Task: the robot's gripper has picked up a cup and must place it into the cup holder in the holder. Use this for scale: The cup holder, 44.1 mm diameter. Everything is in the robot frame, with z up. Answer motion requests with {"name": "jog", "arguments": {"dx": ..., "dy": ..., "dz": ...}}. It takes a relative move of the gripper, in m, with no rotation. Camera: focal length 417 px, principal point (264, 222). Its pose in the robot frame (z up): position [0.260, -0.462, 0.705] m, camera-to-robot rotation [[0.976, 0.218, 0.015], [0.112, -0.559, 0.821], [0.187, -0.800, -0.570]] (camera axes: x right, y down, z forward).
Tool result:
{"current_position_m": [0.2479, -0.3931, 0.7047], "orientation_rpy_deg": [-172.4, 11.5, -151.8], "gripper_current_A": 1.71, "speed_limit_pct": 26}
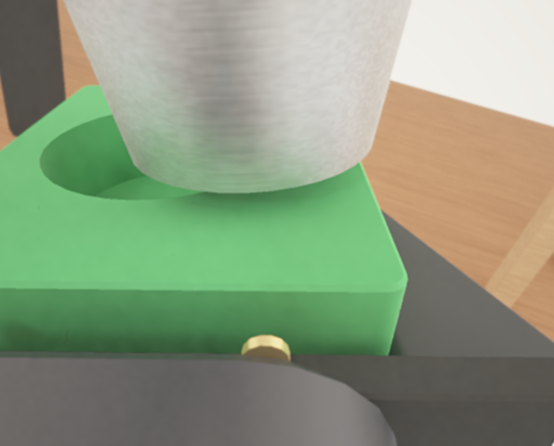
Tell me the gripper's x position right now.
0.2479

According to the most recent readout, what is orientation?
[-172.4, 11.5, -151.8]
